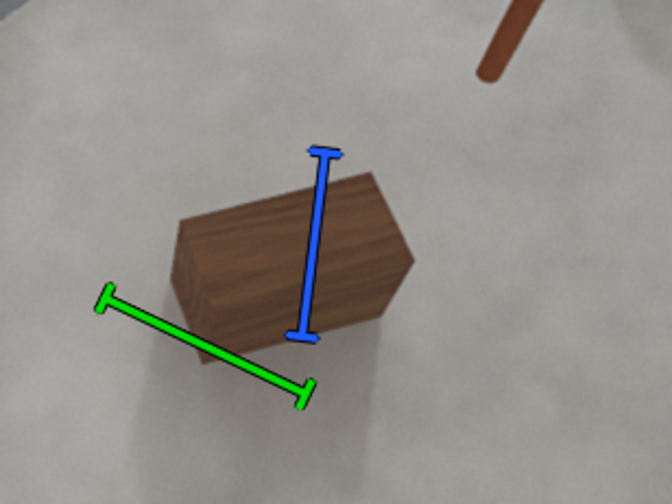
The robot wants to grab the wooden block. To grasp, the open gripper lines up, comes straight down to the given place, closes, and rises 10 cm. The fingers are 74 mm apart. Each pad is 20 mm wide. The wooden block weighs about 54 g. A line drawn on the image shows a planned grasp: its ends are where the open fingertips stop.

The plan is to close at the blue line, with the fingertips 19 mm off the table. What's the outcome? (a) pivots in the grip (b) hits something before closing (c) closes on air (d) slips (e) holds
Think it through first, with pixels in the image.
Open fingertips: [302, 336] and [325, 152]
Way in: clear.
The fingers overlap it by 19 mm from their tips.
Width at the pads: 46 mm
Once gripped, the pads press on it about 10° from head-on.
Weight: about 54 g
Center of mass: [284, 270], 9 mm horizontally from the middle of where it's gripped
The pads can hold that.
Answer: e
